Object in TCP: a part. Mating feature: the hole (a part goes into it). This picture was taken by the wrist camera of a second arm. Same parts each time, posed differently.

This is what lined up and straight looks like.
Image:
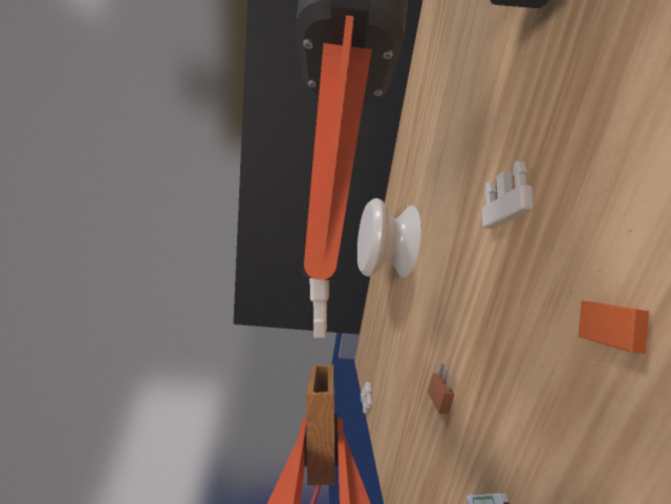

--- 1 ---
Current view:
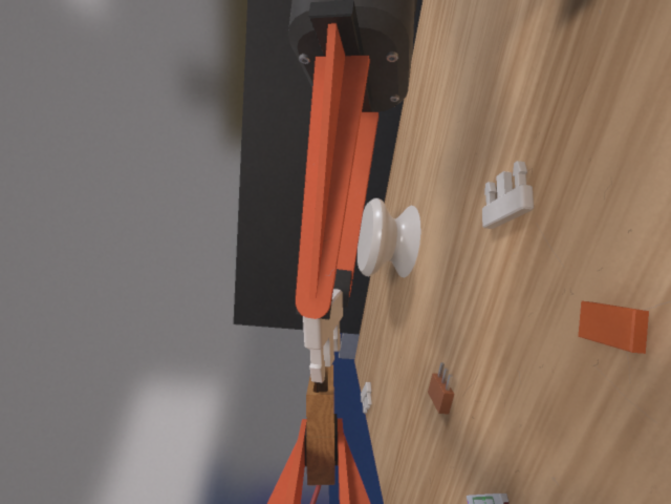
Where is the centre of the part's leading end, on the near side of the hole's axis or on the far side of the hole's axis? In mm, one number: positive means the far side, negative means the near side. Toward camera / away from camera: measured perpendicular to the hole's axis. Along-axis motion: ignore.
-7
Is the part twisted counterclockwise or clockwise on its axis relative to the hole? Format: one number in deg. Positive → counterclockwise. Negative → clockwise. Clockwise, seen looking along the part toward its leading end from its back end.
-16
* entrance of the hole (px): (321,377)

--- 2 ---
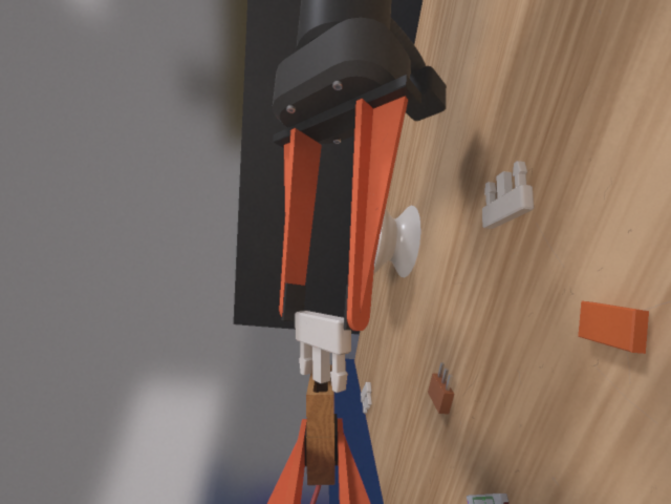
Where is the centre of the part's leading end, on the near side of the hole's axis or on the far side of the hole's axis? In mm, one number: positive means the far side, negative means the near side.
-6
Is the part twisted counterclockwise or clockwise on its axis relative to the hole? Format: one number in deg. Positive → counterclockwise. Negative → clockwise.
+36
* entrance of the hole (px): (321,377)

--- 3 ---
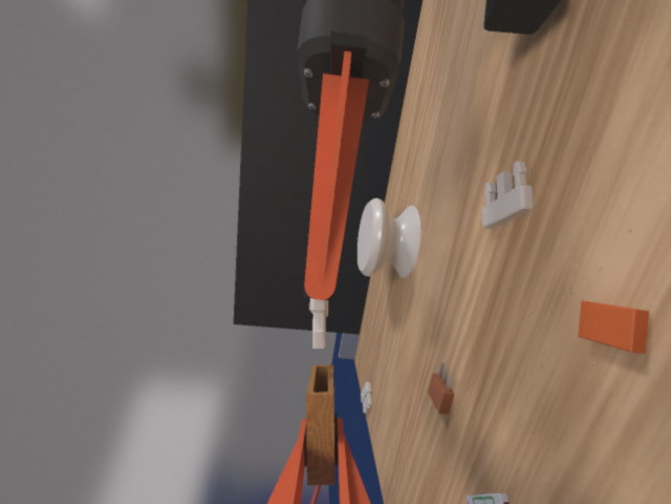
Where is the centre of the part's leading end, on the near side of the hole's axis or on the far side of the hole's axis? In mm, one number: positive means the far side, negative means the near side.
+2
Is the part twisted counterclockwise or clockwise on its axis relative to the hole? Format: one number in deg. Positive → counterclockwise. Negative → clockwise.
0
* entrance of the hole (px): (321,377)

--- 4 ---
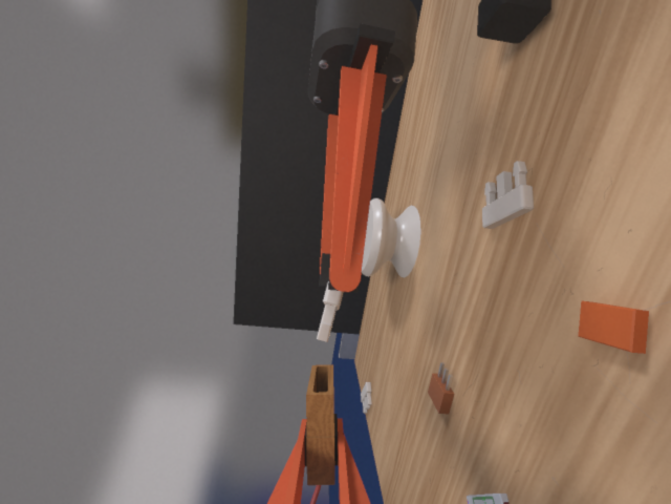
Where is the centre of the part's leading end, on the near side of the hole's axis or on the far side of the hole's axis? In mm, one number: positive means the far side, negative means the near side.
+2
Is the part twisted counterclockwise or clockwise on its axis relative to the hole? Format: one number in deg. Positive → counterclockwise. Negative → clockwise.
-2
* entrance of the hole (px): (321,377)

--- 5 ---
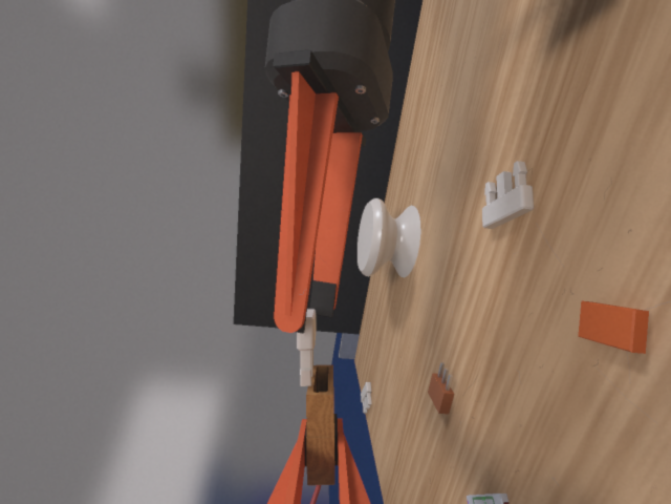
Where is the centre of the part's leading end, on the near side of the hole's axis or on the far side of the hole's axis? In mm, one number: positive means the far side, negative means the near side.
+3
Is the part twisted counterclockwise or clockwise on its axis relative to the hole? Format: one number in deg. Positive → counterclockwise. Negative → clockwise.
+2
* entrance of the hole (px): (321,377)

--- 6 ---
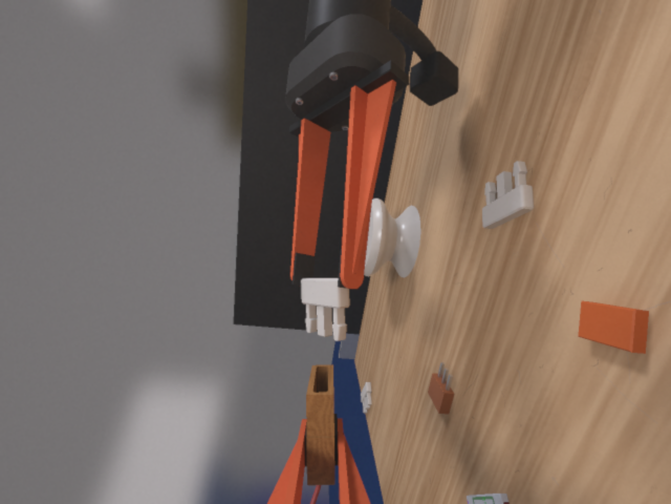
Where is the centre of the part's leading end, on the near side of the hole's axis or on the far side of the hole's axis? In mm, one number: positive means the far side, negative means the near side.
+16
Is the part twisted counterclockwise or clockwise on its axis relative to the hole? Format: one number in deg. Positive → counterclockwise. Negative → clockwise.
+34
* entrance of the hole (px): (321,377)

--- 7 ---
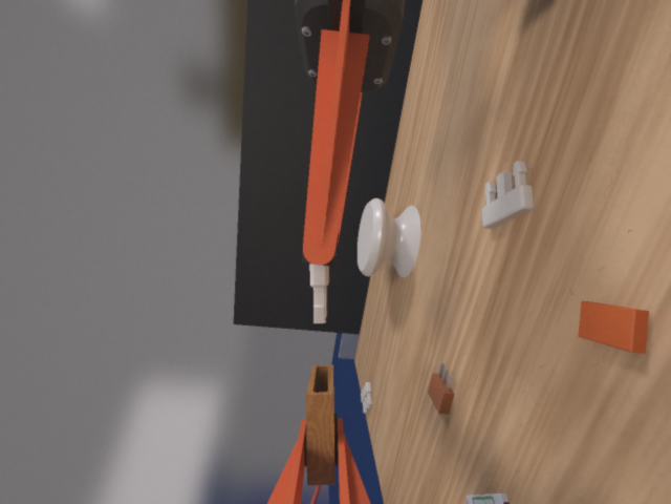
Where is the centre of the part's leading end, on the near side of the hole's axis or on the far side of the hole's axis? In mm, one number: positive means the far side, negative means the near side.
0
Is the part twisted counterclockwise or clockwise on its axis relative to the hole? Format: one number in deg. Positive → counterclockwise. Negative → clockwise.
0
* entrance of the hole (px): (321,377)
